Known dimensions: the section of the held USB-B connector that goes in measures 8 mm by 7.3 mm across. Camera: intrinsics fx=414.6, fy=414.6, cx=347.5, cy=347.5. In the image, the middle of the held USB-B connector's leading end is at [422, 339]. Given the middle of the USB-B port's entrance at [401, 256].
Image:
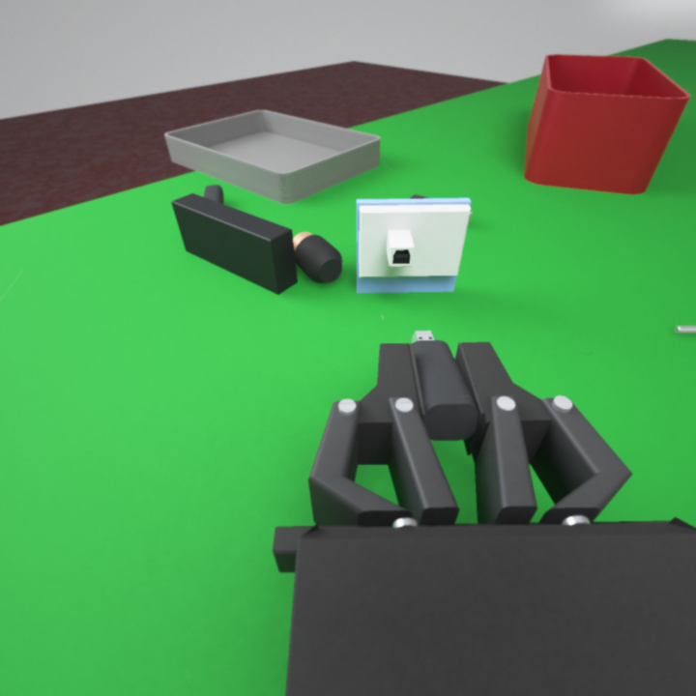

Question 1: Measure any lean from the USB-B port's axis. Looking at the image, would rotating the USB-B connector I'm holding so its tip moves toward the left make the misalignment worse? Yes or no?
Yes
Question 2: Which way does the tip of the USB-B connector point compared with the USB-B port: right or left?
Left
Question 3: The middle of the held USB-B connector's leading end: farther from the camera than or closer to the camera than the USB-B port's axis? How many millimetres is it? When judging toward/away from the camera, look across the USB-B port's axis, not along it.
closer, 0.4 mm
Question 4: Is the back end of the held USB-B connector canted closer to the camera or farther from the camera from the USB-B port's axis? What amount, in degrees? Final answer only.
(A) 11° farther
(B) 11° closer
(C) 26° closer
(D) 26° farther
B
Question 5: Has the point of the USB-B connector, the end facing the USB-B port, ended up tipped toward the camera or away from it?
Away from it
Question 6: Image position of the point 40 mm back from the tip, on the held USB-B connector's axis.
[444, 405]
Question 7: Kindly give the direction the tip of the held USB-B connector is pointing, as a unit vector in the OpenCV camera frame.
[-0.01, -0.50, 0.86]
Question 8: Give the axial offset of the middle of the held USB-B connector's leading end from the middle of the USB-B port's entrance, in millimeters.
62.3 mm
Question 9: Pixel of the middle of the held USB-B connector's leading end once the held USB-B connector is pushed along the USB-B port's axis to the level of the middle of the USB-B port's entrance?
[403, 255]
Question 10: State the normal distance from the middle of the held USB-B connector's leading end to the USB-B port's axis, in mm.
1.1 mm
